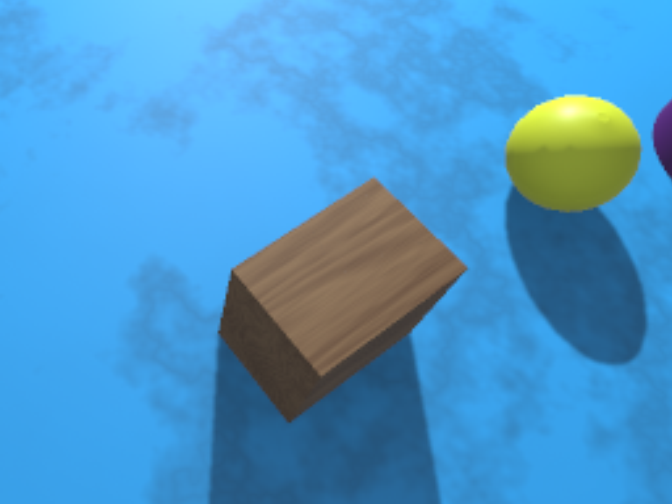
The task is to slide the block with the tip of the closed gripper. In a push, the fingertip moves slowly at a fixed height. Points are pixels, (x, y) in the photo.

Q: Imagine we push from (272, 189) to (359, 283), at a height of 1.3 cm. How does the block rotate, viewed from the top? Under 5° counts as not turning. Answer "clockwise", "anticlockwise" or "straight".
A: clockwise
